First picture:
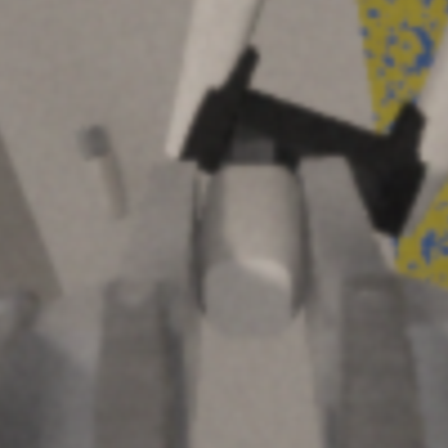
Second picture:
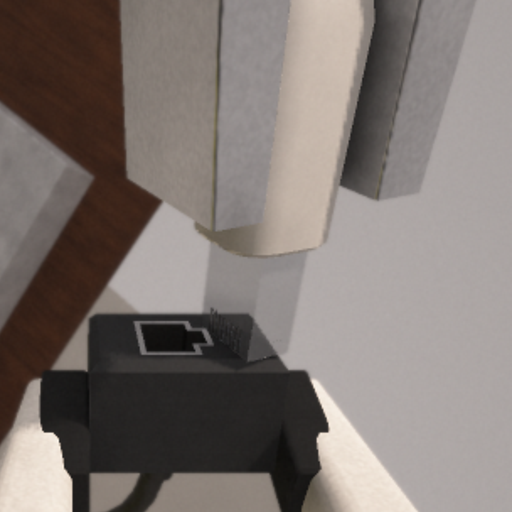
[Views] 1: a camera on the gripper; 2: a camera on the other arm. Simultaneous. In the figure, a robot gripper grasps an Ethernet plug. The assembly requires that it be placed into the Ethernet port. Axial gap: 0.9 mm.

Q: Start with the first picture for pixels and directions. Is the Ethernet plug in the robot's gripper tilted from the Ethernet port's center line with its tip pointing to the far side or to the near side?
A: far side

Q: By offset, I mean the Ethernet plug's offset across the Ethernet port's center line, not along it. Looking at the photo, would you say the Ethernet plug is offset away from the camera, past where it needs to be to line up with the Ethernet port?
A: No

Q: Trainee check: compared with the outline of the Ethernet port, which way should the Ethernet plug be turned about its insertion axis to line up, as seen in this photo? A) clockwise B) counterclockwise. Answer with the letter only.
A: A

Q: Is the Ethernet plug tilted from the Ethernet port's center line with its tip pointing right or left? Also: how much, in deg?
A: 2 degrees left

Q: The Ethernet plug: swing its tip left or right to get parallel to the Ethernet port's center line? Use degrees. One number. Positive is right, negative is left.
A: 2
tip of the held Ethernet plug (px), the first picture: [256, 173]
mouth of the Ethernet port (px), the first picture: [307, 207]
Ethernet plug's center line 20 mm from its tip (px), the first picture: [253, 222]
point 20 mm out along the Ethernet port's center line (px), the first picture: [304, 271]
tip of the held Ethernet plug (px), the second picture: [242, 339]
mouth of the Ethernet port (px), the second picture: [166, 337]
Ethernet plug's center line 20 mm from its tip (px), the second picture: [264, 196]
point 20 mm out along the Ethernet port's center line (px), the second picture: [175, 194]
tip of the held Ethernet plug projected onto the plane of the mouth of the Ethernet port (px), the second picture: [241, 345]
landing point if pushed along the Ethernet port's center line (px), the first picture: [256, 171]

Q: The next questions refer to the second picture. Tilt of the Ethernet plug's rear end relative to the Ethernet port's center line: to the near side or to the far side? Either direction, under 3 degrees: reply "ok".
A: near side
